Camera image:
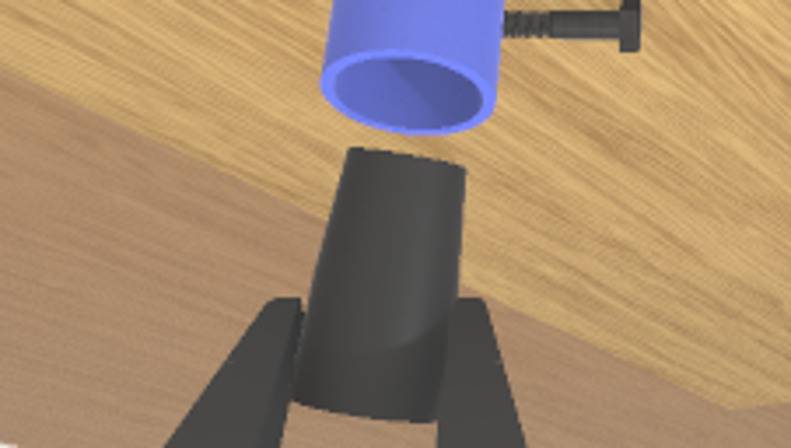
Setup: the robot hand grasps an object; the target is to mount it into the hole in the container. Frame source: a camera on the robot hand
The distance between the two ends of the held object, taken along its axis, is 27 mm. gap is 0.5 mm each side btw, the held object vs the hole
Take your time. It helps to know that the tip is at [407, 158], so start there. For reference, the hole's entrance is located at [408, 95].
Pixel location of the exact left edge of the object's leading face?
[347, 148]

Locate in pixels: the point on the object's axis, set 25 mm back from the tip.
[368, 388]

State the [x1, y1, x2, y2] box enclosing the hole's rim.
[333, 57, 482, 129]

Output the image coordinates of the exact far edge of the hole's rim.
[404, 128]

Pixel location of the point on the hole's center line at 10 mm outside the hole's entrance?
[398, 176]

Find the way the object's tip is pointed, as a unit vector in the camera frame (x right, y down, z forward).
[0.16, -0.99, 0.06]

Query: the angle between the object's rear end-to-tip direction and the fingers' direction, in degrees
50°

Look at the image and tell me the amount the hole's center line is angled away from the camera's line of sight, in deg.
62°

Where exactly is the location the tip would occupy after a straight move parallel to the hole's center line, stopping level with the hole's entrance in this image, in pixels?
[415, 94]

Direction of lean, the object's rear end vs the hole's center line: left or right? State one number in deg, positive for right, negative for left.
-3

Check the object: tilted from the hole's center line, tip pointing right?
Yes

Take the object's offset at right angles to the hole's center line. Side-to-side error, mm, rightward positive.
1 mm

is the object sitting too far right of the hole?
yes

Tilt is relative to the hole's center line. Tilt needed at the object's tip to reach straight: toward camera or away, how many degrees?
Away, 21°

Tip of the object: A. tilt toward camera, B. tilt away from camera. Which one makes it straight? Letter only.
B
